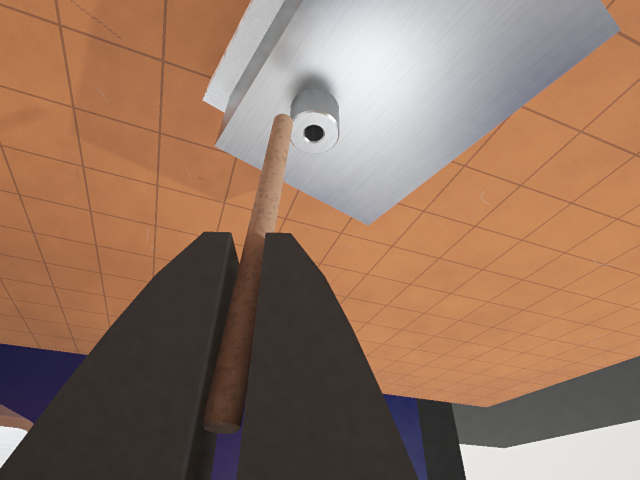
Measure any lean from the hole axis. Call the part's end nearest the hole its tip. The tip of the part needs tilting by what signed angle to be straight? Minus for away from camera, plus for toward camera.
+1.8°
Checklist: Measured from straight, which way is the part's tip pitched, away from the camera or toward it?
The tip is pitched 1.8° away from the camera.
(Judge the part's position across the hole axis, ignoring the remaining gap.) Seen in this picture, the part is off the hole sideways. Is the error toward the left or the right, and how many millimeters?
Toward the left, 7 mm
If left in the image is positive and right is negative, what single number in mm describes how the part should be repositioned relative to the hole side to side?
-7 mm
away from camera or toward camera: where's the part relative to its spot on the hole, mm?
toward camera, 5 mm
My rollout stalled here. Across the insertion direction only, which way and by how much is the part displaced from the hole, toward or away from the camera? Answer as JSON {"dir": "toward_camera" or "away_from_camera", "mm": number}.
{"dir": "toward_camera", "mm": 5}
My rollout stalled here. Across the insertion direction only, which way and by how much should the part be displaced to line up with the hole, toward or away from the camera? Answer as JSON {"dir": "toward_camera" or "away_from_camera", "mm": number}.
{"dir": "away_from_camera", "mm": 5}
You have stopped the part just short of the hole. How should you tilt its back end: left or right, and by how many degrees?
Right, 2.2°
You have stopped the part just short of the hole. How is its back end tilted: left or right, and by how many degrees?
Left, 2.2°
